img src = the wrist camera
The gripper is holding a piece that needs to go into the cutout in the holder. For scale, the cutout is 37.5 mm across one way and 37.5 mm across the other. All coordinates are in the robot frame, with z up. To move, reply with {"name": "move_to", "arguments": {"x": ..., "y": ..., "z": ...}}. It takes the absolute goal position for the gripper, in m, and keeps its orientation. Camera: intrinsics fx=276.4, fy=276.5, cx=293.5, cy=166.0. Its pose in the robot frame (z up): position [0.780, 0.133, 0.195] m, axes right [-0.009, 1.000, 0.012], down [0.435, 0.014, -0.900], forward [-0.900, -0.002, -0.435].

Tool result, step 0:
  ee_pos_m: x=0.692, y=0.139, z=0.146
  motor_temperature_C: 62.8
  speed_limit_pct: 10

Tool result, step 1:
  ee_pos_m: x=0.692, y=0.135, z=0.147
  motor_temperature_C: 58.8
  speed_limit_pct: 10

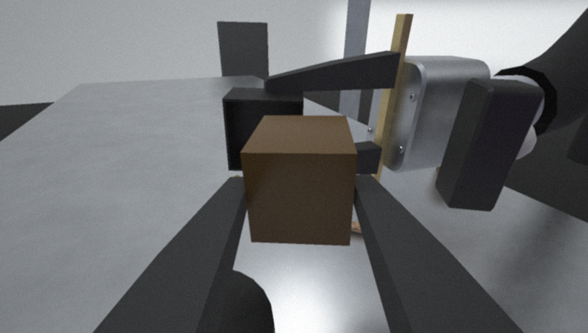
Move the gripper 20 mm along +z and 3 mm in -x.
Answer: {"name": "move_to", "arguments": {"x": 0.689, "y": 0.135, "z": 0.167}}
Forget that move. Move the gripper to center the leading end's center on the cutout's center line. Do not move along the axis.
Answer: {"name": "move_to", "arguments": {"x": 0.692, "y": 0.114, "z": 0.146}}
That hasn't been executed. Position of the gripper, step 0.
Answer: x=0.692, y=0.139, z=0.146
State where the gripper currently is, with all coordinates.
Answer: x=0.692, y=0.135, z=0.147
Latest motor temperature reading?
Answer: 58.8 C
